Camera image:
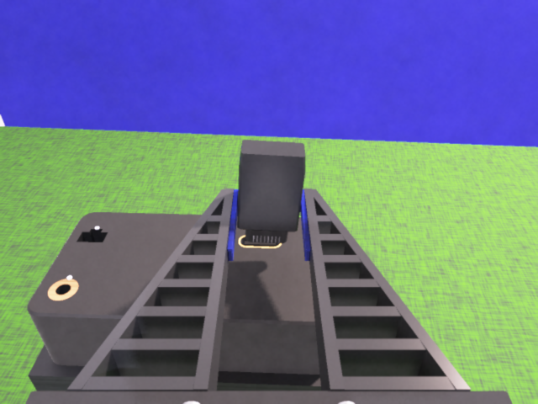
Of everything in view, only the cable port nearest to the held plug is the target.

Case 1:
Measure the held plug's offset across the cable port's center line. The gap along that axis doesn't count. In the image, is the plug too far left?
No
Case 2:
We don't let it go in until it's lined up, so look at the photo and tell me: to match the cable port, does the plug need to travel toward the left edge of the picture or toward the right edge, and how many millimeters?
Toward the left edge, 3 mm
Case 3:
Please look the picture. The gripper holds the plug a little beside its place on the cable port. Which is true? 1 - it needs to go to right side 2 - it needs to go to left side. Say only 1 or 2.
2
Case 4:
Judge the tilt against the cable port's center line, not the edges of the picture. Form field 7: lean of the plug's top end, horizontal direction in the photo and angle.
Right, 4°
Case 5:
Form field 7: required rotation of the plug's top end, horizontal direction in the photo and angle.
Left, 4°
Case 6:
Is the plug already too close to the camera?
Yes
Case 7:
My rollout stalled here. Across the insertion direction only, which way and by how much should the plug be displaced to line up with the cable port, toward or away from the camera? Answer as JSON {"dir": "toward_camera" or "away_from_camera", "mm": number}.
{"dir": "away_from_camera", "mm": 9}
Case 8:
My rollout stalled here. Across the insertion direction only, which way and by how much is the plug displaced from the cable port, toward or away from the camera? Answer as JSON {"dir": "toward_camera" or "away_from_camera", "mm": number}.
{"dir": "toward_camera", "mm": 9}
